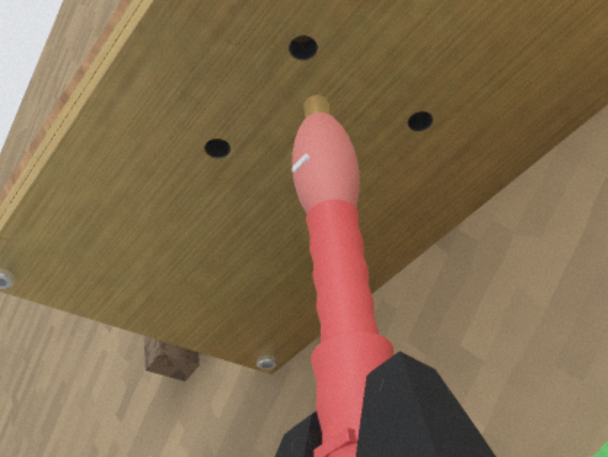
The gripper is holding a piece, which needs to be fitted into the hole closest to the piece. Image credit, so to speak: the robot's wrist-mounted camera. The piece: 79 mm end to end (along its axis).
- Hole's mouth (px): (303, 48)
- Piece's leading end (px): (316, 104)
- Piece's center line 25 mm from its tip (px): (332, 218)
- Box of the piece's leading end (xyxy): [303, 94, 328, 114]
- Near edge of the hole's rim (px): (301, 36)
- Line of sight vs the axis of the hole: 36 deg
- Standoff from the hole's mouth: 16.5 mm
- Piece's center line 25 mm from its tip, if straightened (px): (332, 218)
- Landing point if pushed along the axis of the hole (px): (307, 42)
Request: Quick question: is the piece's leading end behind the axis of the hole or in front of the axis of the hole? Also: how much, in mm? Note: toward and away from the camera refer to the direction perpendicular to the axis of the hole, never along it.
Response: 0.9 mm in front
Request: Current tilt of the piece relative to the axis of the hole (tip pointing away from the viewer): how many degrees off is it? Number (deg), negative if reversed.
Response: 0
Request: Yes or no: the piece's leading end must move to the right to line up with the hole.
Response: No
